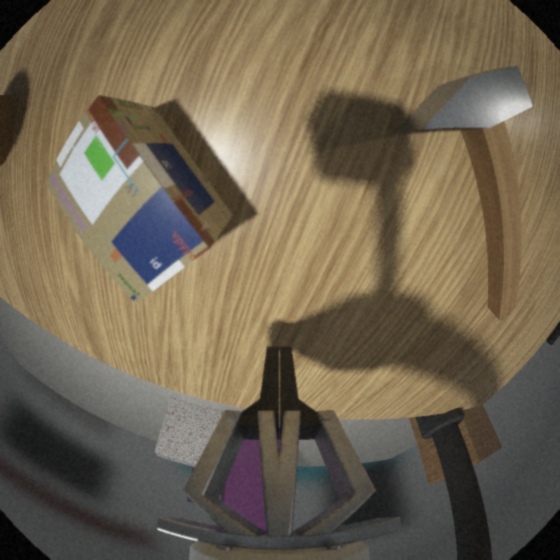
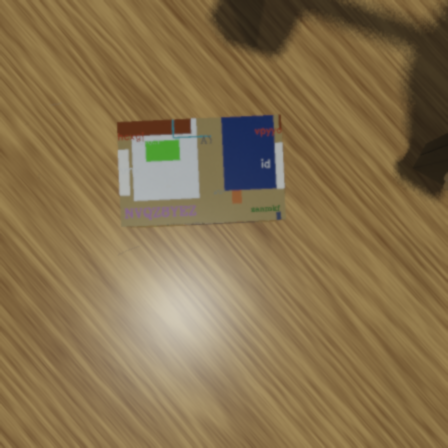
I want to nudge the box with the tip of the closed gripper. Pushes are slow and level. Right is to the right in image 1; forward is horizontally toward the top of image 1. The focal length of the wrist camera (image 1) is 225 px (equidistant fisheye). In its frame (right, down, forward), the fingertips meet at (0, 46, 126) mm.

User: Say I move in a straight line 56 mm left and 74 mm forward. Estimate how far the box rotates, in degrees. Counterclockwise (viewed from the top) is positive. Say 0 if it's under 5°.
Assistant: -15

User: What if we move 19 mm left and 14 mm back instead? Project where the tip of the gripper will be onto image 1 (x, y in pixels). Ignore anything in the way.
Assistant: (248, 371)

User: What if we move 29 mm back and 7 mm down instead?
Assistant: (279, 375)

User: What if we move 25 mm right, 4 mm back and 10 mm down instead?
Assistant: (318, 349)
